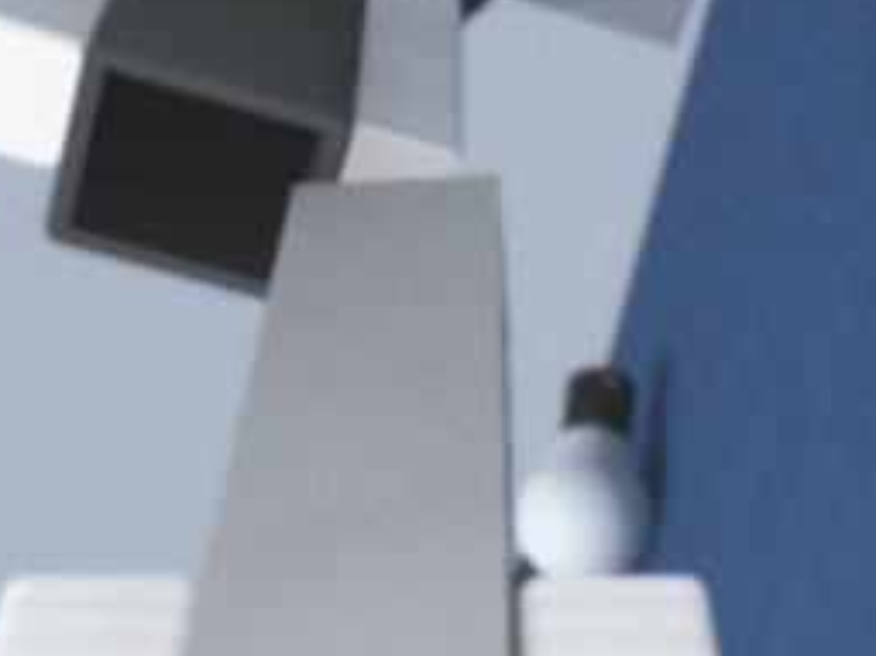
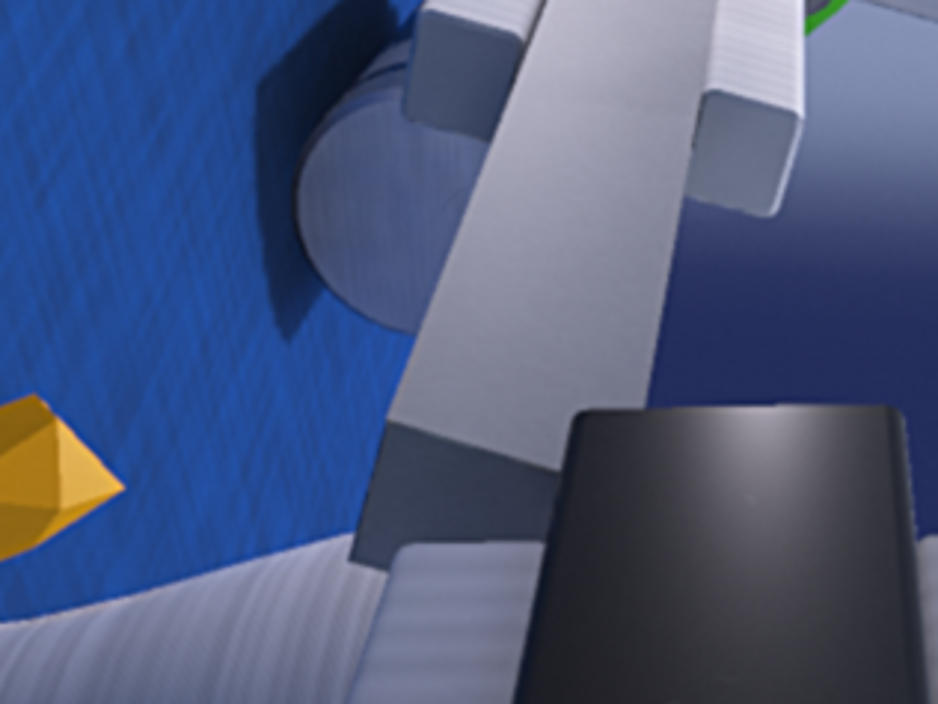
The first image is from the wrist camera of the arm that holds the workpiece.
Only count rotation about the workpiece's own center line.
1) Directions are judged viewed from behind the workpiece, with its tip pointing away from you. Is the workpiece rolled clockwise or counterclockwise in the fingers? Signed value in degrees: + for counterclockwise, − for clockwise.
4
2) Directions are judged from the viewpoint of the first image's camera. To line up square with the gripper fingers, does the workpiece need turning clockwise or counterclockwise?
clockwise
